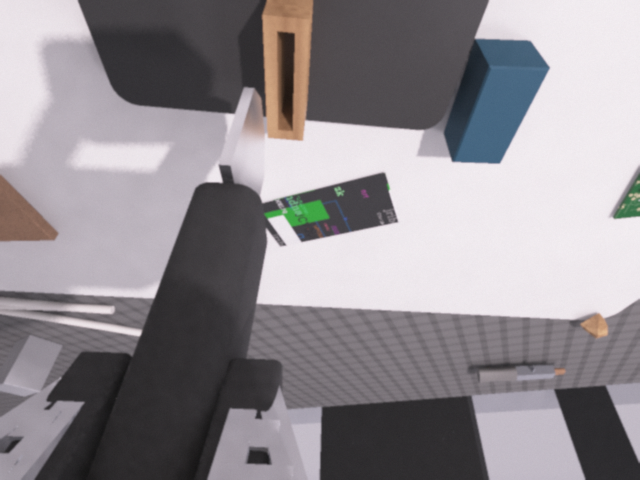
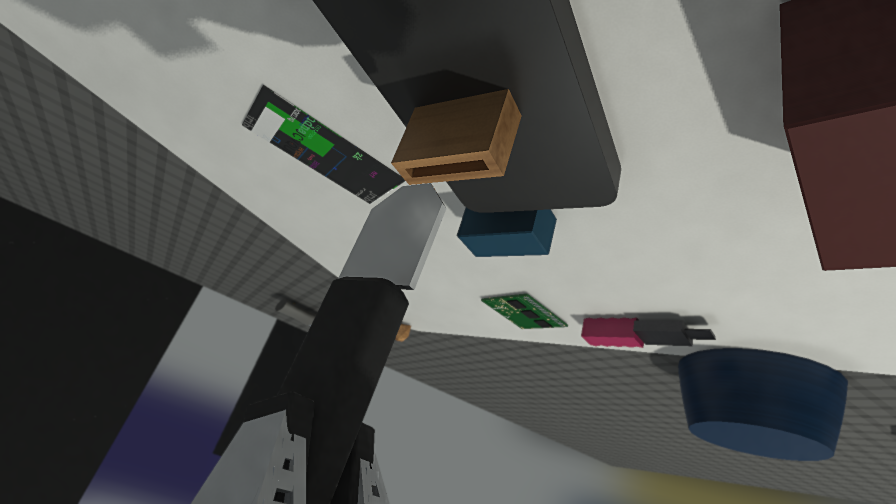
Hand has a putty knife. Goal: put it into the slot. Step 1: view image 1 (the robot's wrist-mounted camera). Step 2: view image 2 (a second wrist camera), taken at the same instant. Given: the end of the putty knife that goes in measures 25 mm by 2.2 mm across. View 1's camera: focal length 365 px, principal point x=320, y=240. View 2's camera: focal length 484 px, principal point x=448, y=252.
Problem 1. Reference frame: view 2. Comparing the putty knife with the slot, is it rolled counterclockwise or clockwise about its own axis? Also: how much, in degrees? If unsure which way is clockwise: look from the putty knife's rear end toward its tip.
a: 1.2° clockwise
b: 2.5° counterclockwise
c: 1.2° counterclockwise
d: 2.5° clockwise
b
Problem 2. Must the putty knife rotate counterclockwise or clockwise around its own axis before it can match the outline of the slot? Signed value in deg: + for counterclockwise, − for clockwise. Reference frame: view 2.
-2.5
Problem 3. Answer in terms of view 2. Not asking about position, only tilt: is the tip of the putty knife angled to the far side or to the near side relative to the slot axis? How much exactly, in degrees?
far side, 0.2°
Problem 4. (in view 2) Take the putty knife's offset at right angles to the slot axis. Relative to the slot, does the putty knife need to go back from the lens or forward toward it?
Back from the lens, 2 mm.
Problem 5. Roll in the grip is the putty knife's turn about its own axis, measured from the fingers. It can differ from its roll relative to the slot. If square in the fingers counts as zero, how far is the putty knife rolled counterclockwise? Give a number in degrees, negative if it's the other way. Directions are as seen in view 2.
0.0
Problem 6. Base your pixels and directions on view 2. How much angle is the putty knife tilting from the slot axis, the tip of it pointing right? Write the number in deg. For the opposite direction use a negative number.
1.9
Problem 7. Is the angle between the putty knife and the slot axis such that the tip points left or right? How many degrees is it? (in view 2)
right, 1.9°
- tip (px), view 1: x=260, y=116
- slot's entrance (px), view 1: x=285, y=86
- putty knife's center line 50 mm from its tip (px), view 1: x=214, y=292
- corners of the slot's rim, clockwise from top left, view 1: x=276, y=31, x=295, y=32, x=292, y=131, x=278, y=130
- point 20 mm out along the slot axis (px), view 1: x=277, y=132
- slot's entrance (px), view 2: x=445, y=169
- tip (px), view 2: x=417, y=185
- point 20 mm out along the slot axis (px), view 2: x=424, y=225
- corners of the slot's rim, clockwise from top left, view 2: x=404, y=168, x=482, y=159, x=489, y=169, x=411, y=177
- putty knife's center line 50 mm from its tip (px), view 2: x=343, y=352
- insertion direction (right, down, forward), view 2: [0.28, -0.85, 0.44]
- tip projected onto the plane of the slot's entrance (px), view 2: x=428, y=158
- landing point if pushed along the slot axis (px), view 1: x=265, y=95
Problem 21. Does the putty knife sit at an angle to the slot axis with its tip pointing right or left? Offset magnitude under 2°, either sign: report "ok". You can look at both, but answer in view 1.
ok
